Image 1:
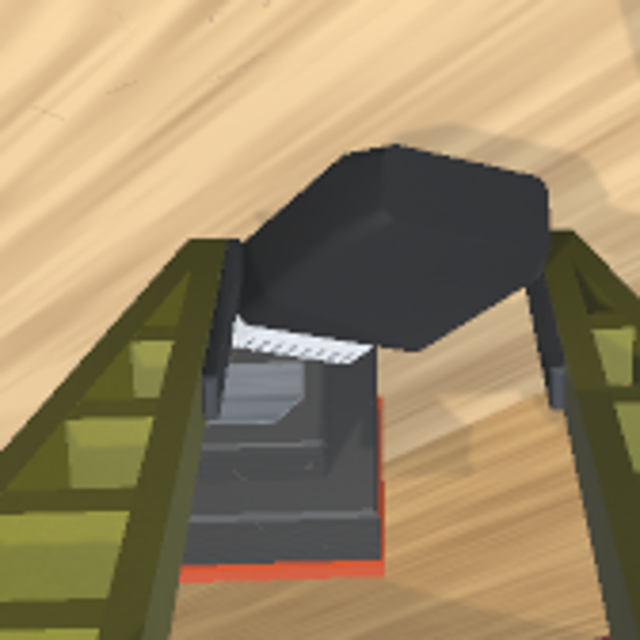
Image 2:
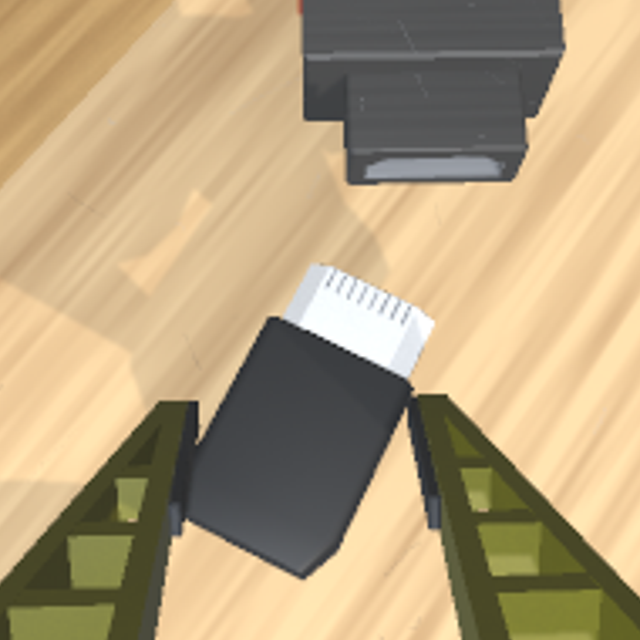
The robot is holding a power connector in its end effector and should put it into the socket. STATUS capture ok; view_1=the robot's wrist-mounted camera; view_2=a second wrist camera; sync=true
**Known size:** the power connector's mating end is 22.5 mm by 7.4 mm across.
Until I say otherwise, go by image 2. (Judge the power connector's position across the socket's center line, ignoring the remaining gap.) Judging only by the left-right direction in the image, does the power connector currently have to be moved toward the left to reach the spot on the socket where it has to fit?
No
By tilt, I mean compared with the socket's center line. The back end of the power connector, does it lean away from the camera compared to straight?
No
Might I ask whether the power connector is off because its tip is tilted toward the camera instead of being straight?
No
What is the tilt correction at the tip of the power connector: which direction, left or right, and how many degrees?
Left, 28°
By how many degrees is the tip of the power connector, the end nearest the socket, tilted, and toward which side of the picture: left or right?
28° to the right
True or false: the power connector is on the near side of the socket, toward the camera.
True
